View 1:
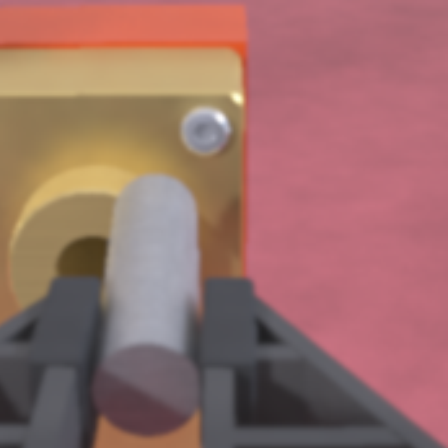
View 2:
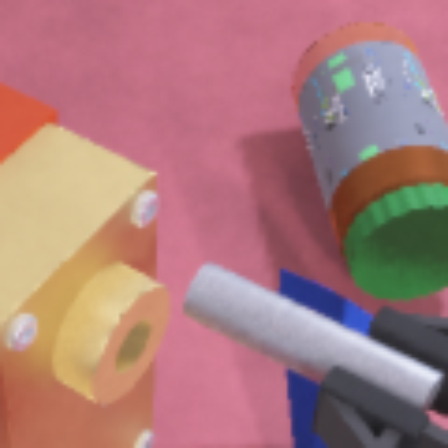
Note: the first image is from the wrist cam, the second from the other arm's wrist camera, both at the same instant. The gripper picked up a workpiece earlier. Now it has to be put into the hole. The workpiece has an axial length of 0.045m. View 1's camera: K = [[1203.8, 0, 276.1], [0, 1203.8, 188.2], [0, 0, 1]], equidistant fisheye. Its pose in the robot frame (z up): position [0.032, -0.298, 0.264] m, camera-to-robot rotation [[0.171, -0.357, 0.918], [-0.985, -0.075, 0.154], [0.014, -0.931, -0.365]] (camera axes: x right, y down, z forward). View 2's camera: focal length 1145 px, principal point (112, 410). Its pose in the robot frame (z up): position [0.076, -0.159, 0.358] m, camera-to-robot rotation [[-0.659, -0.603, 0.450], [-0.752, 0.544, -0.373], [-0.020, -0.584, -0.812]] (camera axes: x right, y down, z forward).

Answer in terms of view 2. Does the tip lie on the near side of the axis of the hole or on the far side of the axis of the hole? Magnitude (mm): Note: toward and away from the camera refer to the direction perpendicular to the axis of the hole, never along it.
4.9 mm to the near side

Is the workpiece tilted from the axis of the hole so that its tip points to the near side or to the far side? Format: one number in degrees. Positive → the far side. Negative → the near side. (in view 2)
-1
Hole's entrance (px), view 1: (95, 273)
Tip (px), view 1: (155, 212)
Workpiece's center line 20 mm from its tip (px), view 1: (152, 279)
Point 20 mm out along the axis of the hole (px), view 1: (80, 341)
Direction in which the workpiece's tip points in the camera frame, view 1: [-0.07, -0.37, 0.93]
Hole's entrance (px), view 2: (133, 345)
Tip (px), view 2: (198, 289)
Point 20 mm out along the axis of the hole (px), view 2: (223, 396)
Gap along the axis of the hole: 7.9 mm
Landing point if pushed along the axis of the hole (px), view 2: (162, 270)
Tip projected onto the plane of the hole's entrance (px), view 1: (158, 190)

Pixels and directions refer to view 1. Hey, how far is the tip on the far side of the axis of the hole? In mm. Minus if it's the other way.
-13.9

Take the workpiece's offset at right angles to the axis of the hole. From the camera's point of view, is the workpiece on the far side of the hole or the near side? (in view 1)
The near side
